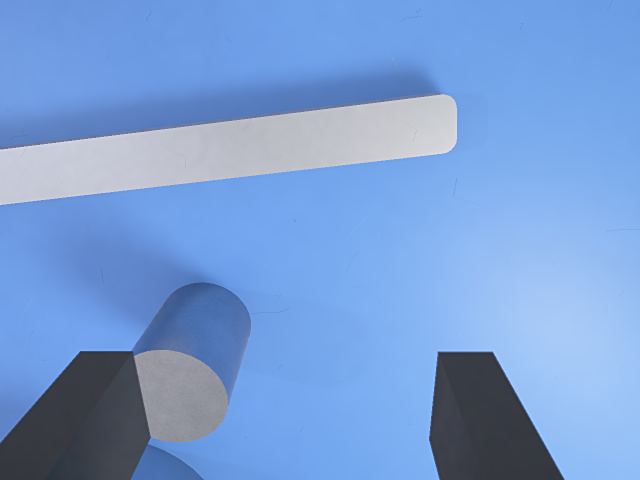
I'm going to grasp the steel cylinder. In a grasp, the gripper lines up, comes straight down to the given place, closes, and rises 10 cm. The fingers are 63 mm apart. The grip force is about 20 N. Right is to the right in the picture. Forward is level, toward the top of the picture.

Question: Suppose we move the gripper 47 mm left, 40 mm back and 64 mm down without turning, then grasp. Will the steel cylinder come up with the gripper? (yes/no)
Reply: yes
